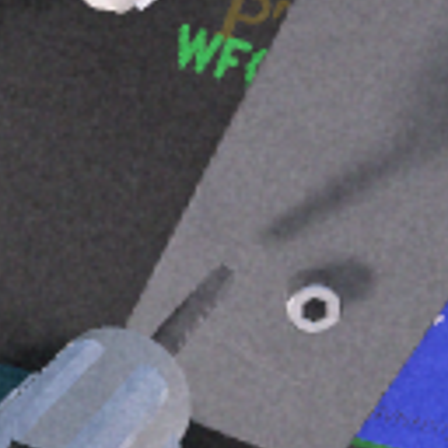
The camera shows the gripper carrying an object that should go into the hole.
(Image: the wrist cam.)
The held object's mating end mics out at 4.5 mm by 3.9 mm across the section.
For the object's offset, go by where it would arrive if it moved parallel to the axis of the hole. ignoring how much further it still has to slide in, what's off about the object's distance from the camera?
it's too close
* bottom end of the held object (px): (223, 276)

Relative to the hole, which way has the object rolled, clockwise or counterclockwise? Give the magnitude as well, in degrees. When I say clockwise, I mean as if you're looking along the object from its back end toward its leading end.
Unclear from this view: somewhere between 17° clockwise and 18° counterclockwise. I'd look again from closer, or from another side.
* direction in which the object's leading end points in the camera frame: [0.40, -0.40, 0.82]
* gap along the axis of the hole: 2 mm

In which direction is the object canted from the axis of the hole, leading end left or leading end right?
right

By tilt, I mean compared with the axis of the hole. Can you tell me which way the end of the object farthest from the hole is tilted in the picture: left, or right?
Left
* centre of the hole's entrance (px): (314, 310)
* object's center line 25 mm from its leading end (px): (175, 332)
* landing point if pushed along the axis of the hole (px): (222, 270)

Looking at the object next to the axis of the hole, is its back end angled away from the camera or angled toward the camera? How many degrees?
12° toward

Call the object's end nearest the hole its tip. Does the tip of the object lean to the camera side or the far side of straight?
It leans to the far side, by 12°.
